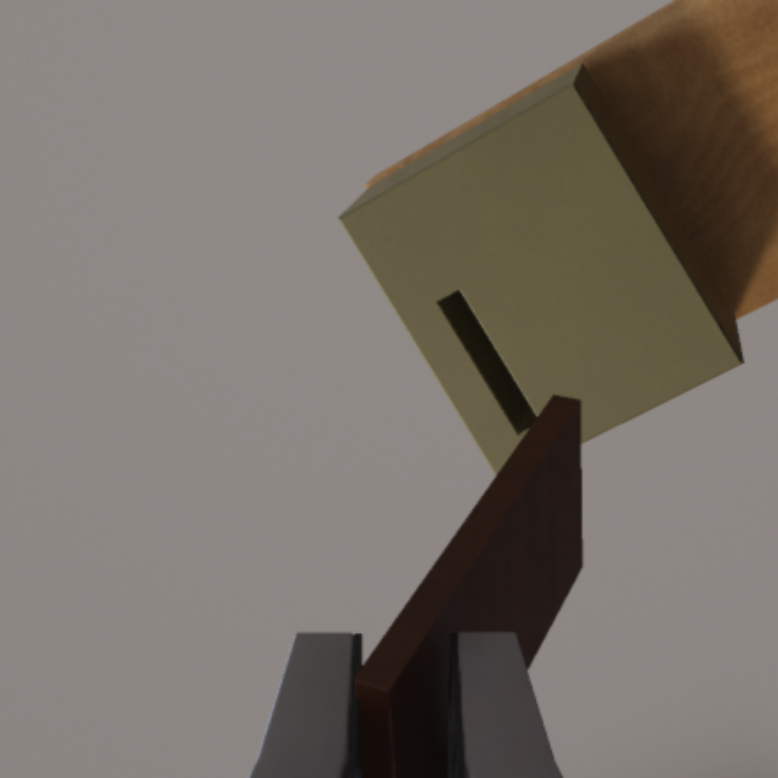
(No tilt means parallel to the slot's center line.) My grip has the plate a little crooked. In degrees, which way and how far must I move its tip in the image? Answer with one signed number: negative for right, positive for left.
13°
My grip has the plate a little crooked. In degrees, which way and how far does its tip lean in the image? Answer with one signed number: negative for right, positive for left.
-13°
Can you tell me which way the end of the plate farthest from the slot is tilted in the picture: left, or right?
Left
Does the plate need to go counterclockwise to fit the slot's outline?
Yes
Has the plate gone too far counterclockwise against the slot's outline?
No
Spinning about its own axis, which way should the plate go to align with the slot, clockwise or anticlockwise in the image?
It should go anticlockwise.
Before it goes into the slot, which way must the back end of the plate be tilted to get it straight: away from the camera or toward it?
The back end must be tilted 12° toward the camera.
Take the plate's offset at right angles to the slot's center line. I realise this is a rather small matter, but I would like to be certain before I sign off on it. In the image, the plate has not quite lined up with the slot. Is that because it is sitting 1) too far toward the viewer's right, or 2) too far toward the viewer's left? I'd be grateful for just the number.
1
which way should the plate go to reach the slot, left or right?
left
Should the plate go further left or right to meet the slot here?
left
